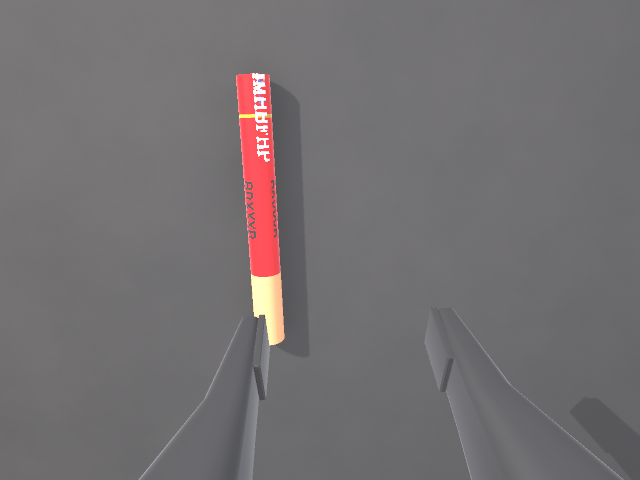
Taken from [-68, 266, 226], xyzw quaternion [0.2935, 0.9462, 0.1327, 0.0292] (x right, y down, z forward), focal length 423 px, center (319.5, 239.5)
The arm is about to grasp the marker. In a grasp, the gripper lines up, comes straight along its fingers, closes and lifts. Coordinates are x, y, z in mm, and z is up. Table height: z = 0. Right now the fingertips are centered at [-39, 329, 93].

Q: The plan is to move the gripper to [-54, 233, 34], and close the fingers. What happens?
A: The fingers miss it, and close on air.

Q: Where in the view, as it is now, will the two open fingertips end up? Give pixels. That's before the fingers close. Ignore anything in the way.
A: [173, 76] and [303, 72]

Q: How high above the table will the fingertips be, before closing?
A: 34 mm

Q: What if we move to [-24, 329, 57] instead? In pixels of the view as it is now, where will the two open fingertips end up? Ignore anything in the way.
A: [247, 309] and [374, 304]

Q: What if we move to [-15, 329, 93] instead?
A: [212, 366] and [368, 359]

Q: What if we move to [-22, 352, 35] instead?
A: [277, 326] and [388, 321]

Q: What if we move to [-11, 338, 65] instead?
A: [232, 349] and [361, 343]

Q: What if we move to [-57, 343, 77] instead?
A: [331, 313] and [474, 307]

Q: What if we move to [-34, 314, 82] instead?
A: [234, 292] and [385, 285]
